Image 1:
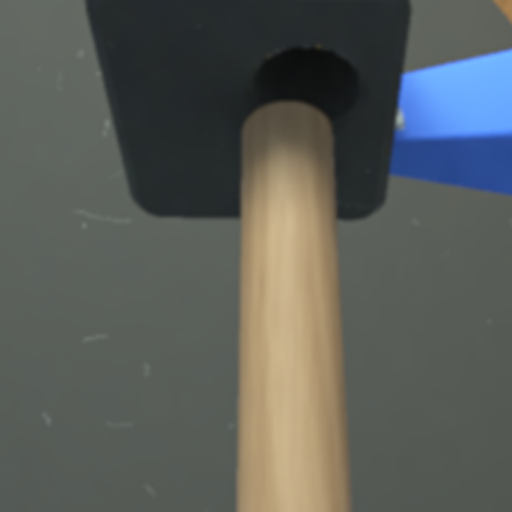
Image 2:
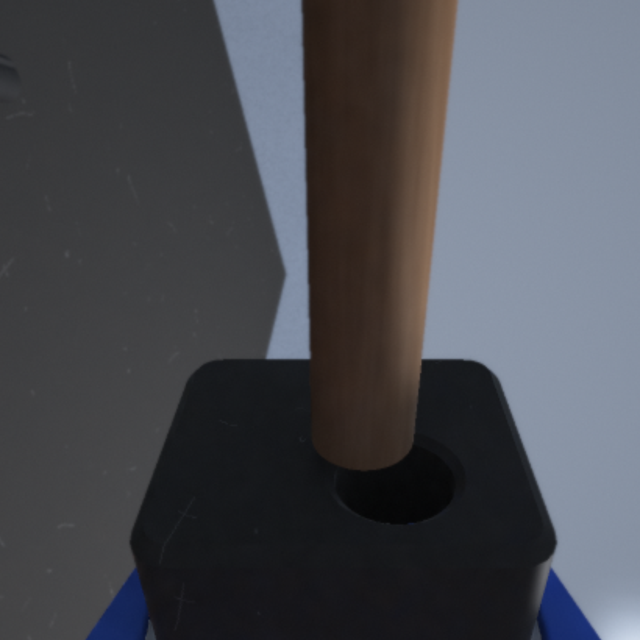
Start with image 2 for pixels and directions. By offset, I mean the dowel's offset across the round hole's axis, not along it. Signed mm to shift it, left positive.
-4 mm
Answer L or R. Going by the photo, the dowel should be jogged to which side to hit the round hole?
R
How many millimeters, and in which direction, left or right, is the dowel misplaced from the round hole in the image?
4 mm, left
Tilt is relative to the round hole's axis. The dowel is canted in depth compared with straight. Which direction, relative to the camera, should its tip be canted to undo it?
Toward the camera
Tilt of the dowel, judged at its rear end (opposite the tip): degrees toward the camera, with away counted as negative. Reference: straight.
2°
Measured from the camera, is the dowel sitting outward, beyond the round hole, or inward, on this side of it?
Outward
